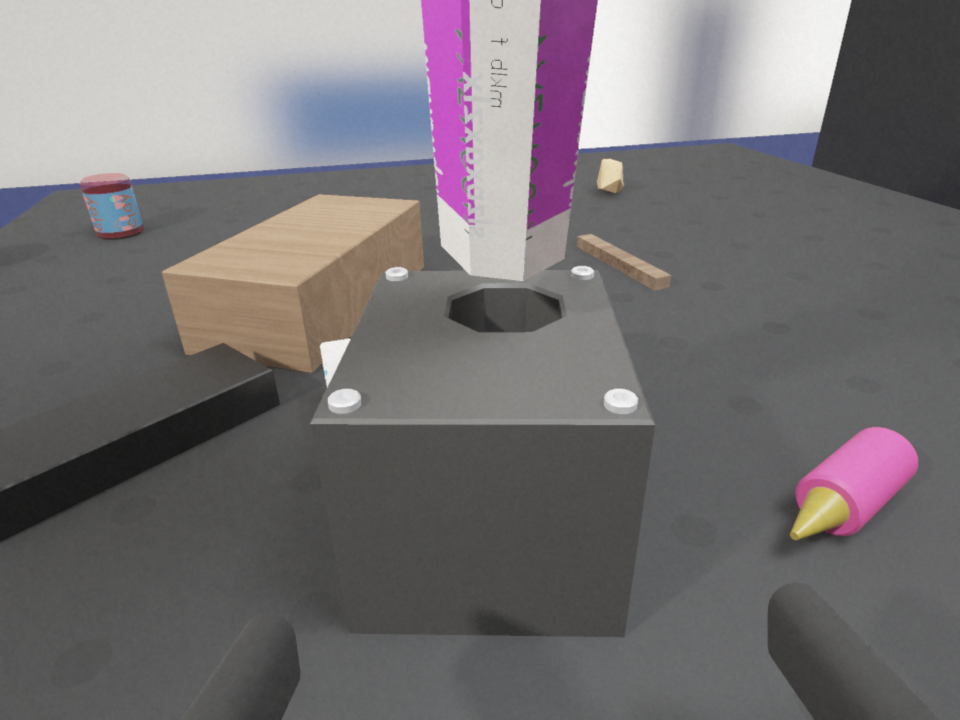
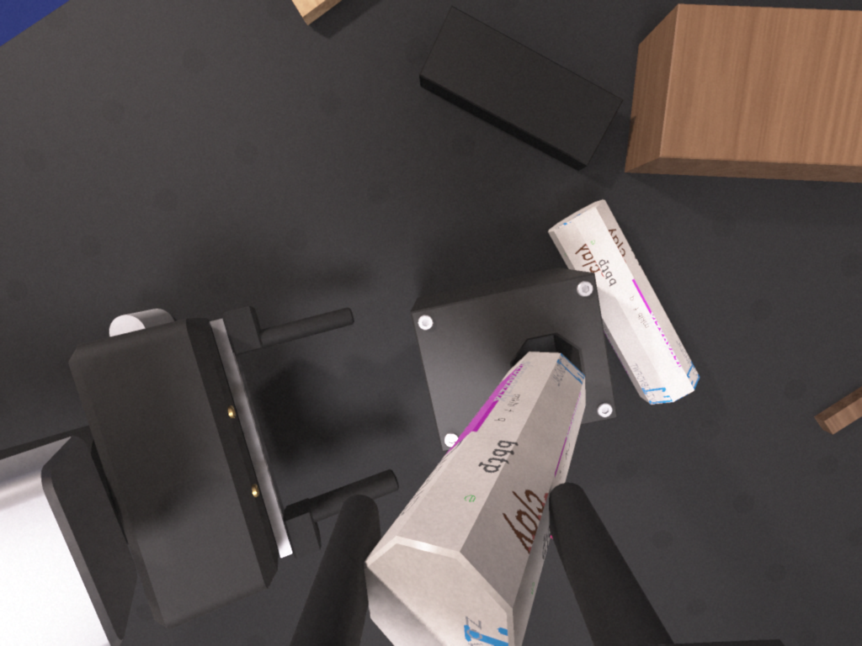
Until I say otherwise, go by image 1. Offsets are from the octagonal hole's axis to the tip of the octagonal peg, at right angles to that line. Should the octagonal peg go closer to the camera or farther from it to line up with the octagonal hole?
Farther

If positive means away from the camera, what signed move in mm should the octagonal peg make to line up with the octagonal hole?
+5 mm

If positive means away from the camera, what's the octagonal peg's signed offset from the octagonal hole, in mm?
-5 mm

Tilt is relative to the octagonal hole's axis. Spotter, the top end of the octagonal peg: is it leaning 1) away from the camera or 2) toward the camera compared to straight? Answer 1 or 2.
2
